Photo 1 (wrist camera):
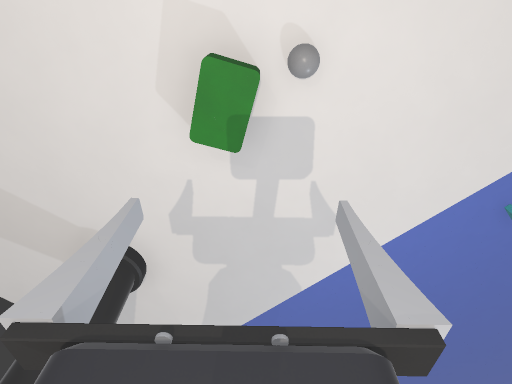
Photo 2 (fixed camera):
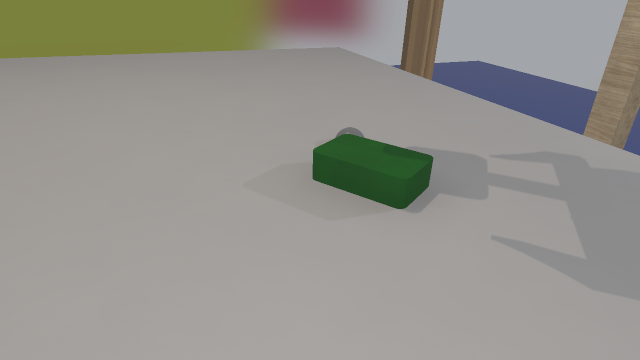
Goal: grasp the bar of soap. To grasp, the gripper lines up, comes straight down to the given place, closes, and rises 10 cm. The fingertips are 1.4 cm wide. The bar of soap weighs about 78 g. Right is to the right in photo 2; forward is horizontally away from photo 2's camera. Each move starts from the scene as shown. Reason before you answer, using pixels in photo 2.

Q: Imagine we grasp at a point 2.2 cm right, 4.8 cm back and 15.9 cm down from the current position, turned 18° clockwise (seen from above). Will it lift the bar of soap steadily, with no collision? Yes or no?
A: Open fingertips: [399, 227] and [462, 173]
Their height above the table: 0.4 cm
Way in: clear.
Between the pads: nothing. They close 0.4 cm to the side of it.
Answer: No

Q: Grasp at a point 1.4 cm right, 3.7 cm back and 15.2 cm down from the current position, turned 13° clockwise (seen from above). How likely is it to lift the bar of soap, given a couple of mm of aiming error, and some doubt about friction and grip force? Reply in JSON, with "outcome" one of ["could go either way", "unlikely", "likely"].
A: Open fingertips: [391, 211] and [444, 158]
Their height above the table: 1.1 cm
Way in: clear.
The fingers overlap it by 1.3 cm from their tips.
Width at the pads: 5.1 cm
Once gripped, the pads press on it about 5° from head-on.
Weight: about 78 g
Center of mass: [371, 167], 3.8 cm horizontally from the middle of where it's gripped
The pads can hold that.
Answer: {"outcome": "likely"}

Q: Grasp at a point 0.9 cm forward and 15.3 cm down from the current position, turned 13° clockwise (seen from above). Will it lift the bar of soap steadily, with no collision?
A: Open fingertips: [362, 180] and [416, 140]
Their height above the table: 0.9 cm
Way in: a finger hits the bar of soap at [369, 166].
Answer: No.
